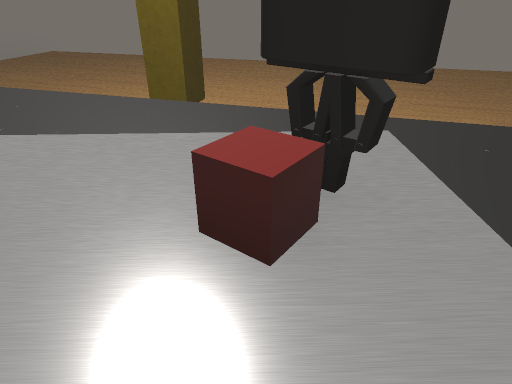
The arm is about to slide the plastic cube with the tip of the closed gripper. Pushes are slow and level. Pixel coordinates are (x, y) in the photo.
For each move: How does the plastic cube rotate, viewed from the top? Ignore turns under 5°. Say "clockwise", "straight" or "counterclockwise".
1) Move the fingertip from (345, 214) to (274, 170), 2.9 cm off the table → counterclockwise
